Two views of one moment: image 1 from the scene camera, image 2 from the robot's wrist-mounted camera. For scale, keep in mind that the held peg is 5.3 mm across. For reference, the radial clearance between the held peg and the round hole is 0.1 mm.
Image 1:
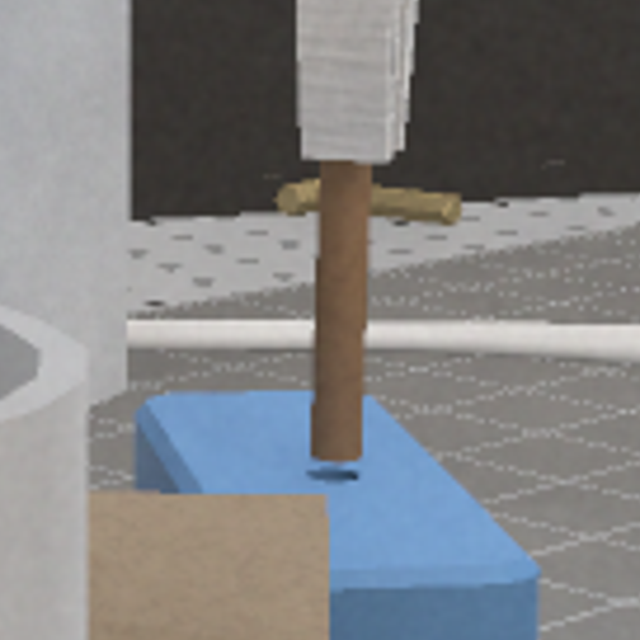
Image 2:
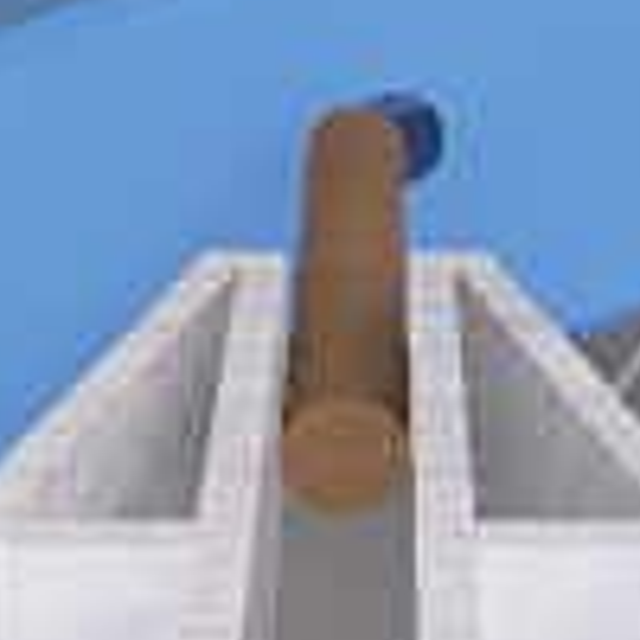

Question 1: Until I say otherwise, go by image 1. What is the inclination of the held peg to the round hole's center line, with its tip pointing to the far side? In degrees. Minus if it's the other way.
-0.2

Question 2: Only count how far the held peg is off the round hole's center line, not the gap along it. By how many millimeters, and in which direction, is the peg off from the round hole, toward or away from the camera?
2.3 mm away from the camera

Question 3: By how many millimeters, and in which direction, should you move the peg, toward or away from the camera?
2.3 mm toward the camera
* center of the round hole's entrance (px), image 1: (333, 475)
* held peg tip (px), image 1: (335, 456)
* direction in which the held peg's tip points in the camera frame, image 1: [-0.03, 0.98, 0.22]
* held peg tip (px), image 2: (355, 150)
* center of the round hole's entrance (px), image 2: (396, 139)
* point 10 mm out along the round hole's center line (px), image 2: (398, 197)
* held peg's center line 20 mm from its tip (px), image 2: (351, 271)
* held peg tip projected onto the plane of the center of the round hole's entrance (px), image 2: (355, 142)
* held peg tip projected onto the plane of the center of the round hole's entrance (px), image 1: (335, 470)
